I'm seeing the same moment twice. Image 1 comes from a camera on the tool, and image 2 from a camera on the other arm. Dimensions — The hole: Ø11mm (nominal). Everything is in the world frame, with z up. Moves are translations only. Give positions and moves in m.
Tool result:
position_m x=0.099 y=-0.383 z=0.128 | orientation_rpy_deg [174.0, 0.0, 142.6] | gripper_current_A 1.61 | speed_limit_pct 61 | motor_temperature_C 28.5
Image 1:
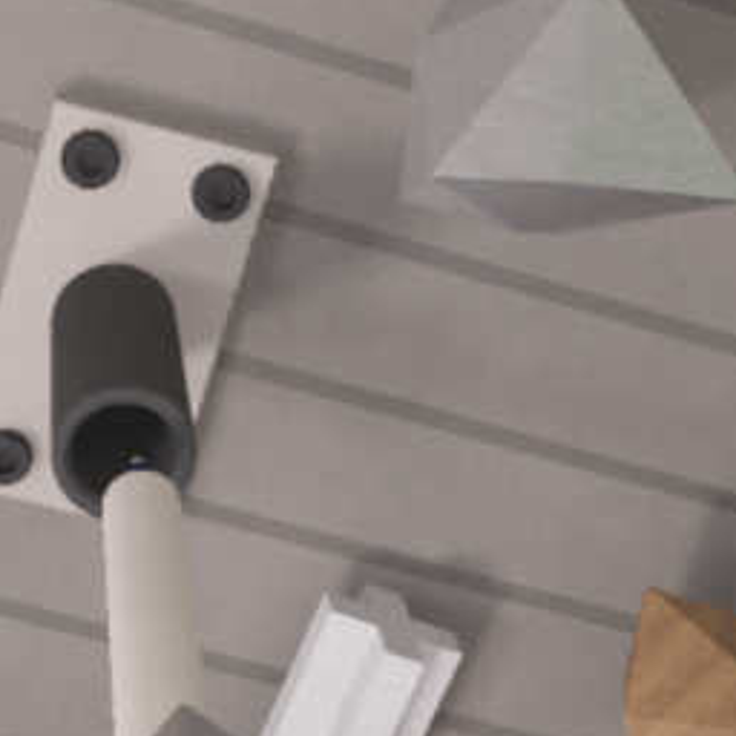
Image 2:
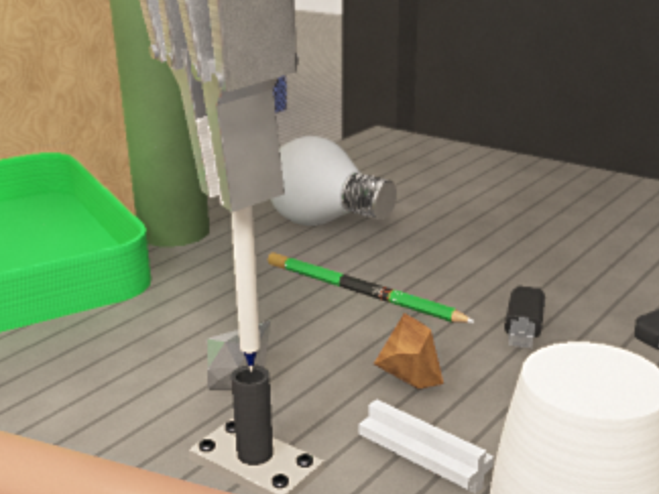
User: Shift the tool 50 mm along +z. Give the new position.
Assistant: x=0.099 y=-0.383 z=0.178
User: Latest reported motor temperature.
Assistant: 28.5 C
